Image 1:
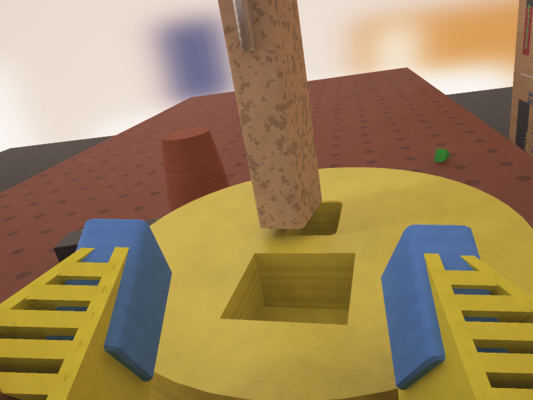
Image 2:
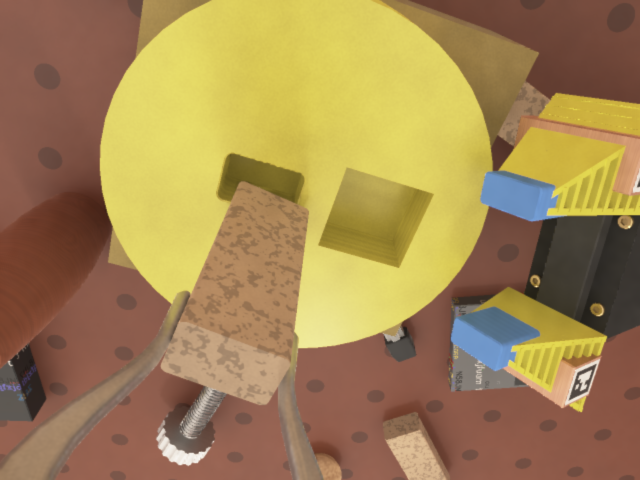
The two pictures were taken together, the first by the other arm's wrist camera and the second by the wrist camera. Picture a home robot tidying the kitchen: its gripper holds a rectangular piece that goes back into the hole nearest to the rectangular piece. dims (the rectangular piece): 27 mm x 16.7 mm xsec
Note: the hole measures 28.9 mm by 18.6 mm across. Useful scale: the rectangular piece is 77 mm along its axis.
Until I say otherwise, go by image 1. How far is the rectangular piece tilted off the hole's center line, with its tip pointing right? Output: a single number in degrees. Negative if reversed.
+1
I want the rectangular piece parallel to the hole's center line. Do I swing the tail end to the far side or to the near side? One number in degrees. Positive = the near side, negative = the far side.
+2
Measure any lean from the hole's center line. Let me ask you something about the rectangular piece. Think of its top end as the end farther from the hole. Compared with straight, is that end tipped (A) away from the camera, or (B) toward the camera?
A
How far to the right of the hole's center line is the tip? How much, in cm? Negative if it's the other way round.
-0.84
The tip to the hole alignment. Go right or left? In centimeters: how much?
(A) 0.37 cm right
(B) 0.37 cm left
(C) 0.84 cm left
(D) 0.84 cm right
D
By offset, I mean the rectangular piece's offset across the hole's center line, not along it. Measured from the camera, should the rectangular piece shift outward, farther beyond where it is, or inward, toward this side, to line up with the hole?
Outward
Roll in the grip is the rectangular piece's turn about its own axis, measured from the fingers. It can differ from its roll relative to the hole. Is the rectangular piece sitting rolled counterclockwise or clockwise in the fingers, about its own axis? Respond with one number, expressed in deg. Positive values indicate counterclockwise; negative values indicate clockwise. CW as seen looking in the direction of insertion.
0
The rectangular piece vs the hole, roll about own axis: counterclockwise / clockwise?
clockwise
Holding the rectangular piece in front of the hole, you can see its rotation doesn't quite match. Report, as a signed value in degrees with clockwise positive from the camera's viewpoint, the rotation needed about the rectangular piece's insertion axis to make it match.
-7 degrees
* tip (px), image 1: (292, 212)
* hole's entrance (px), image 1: (315, 216)
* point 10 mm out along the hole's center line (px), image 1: (312, 193)
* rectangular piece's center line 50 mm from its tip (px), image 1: (271, 76)
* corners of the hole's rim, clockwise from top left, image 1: (298, 202), (342, 200), (335, 234), (283, 235)
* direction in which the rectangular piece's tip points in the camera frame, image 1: [0.16, 0.92, 0.35]
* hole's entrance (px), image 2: (260, 187)
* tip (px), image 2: (267, 213)
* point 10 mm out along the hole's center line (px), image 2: (257, 198)
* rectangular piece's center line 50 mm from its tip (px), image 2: (244, 296)
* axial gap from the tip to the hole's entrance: 0.43 cm
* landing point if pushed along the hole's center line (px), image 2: (268, 208)
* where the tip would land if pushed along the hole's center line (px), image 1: (293, 223)
